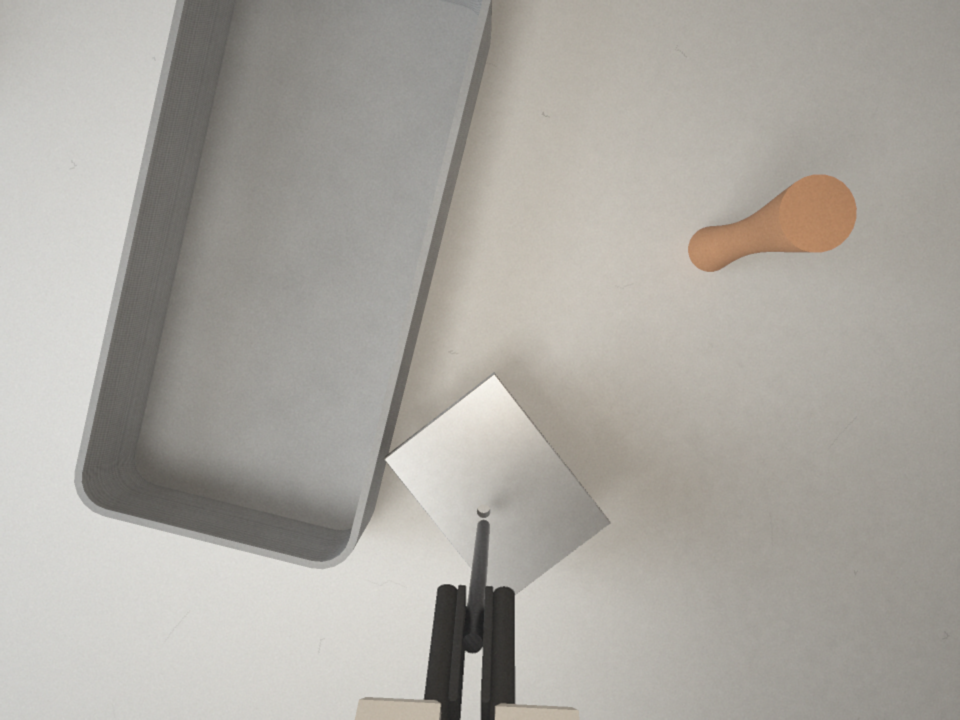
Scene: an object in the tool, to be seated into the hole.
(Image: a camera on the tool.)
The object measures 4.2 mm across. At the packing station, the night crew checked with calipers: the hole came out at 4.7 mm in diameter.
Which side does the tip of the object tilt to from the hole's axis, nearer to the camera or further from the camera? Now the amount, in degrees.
0 degrees

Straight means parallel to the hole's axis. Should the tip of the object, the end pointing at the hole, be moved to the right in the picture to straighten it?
No

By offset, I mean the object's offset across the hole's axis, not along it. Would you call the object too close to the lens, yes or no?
No

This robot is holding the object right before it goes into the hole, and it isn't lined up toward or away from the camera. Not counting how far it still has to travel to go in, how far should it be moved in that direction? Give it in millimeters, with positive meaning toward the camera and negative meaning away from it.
+2 mm
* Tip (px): (483, 526)
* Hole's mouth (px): (483, 511)
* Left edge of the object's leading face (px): (477, 526)
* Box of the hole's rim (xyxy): [476, 504, 490, 518]
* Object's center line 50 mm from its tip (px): (476, 599)
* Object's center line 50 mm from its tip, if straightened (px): (484, 599)
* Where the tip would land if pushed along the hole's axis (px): (483, 516)
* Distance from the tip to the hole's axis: 2 mm
